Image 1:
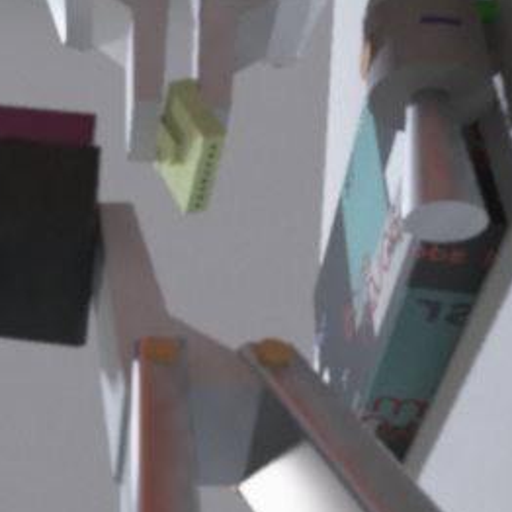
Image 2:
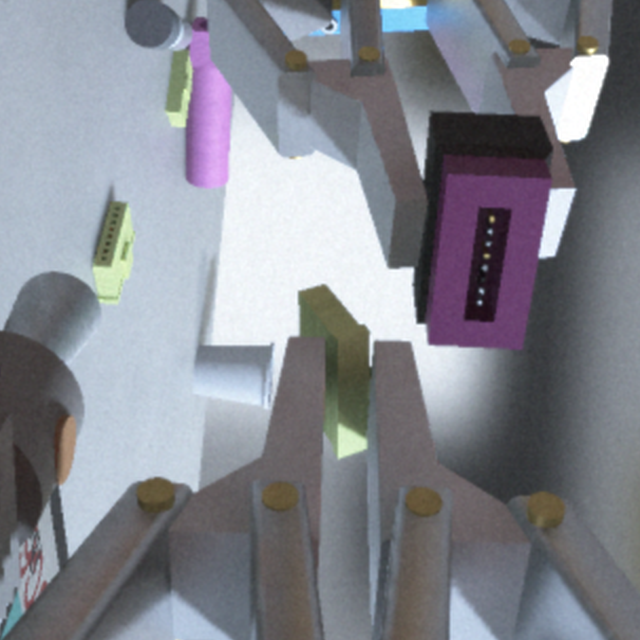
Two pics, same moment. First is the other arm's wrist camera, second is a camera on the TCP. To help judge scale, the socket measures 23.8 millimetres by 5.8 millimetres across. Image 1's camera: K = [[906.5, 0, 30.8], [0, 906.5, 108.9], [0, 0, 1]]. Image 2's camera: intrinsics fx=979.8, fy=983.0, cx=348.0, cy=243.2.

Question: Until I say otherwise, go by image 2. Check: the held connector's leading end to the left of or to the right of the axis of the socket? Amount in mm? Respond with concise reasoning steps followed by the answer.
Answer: Leading end at (312, 341), socket at (486, 266)
Gap along the axis ≈ 11.6 mm
Pushed straight in, it lands at (314, 302)
Its miss has a component of 175.0 px left
Scale that way ≈ 5.59 px/mm
Offset = 175.0 / 5.59 = 31.3 mm
=> left, 31.3 mm

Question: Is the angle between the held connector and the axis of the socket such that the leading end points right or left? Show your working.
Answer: Leading end at (312, 341)
10 mm back along its center line: (337, 375)
If it were straight, that would be at (310, 378)
The difference has a component of 27.1 px right
At about 6.13 px/mm, that's 27.1 / 6.13 = 4.4 mm
Its back end leans asin(4.4 / 10) = 26° that way, so its leading end points left
=> left

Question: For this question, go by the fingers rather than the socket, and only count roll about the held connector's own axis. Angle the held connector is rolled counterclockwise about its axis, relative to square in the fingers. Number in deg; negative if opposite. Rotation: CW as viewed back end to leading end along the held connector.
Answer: 3

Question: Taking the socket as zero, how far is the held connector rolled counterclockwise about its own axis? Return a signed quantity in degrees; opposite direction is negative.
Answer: 3

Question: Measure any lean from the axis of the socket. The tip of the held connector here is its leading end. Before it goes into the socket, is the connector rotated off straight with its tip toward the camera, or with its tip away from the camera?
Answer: It's rotated with its tip toward the camera.

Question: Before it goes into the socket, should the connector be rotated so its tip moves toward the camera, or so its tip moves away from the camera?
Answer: It should be rotated so its tip moves away from the camera.

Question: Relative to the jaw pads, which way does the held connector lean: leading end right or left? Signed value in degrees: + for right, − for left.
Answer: -27

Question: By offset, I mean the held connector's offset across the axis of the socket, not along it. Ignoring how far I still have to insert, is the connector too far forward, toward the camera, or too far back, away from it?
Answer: It's too far back.

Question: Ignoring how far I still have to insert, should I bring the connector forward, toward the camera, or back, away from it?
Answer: I should bring it forward.
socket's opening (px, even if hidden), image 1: (46, 176)
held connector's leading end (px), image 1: (205, 177)
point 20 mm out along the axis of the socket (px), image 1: (59, 100)
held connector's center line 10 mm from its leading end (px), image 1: (184, 141)
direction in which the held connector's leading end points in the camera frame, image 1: [0.31, 0.68, -0.67]
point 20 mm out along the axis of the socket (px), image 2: (501, 334)
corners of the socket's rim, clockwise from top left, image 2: (478, 207), (512, 208), (494, 322), (463, 320)
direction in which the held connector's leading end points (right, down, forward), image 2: [-0.45, -0.48, 0.76]
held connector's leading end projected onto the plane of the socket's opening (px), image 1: (205, 223)
